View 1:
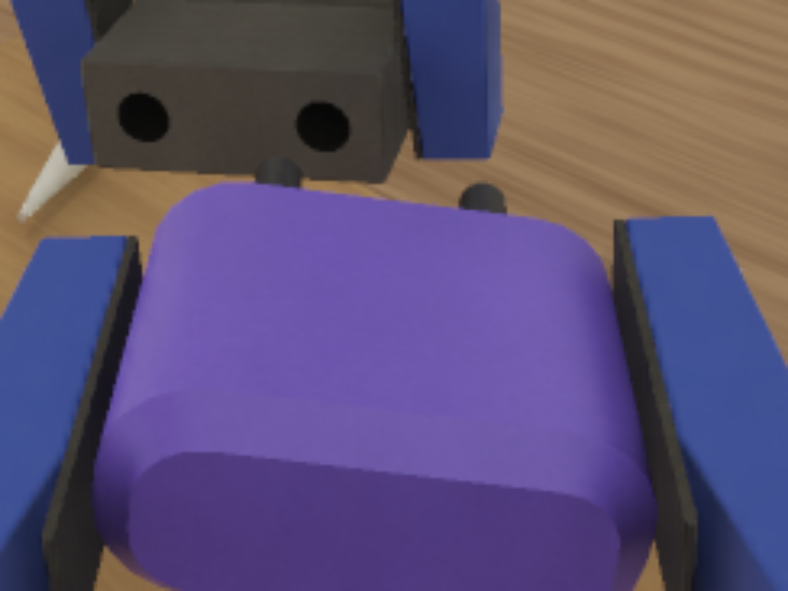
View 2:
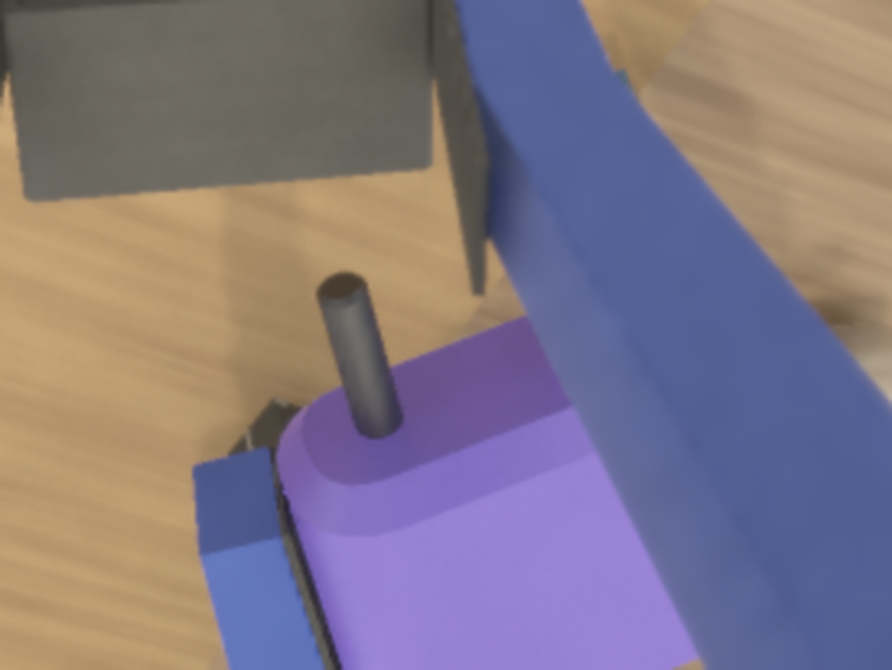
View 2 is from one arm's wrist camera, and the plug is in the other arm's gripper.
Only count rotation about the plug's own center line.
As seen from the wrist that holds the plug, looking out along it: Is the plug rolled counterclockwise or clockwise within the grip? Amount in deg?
Clockwise, 10°

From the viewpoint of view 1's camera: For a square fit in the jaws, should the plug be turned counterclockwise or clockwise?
Counterclockwise

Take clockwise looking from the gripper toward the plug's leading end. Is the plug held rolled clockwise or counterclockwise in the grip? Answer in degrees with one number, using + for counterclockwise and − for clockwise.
-10
